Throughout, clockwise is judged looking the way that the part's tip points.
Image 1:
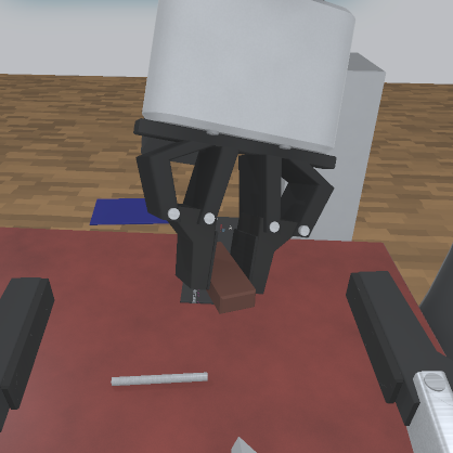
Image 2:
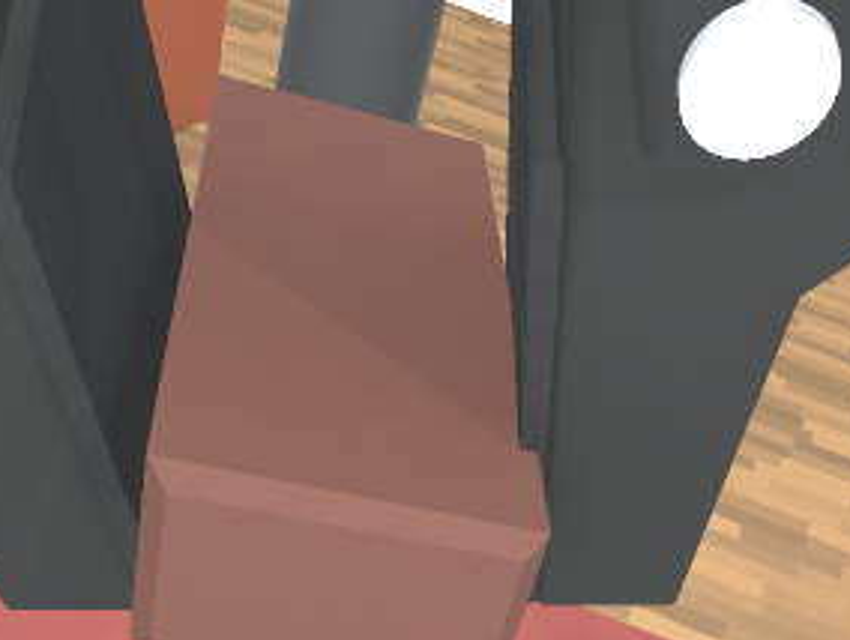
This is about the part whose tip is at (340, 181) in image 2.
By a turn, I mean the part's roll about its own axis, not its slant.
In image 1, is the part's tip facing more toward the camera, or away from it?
Toward
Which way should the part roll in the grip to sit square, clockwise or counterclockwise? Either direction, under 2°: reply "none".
Counterclockwise
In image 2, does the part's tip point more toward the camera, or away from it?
Away
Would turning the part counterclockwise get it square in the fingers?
Yes
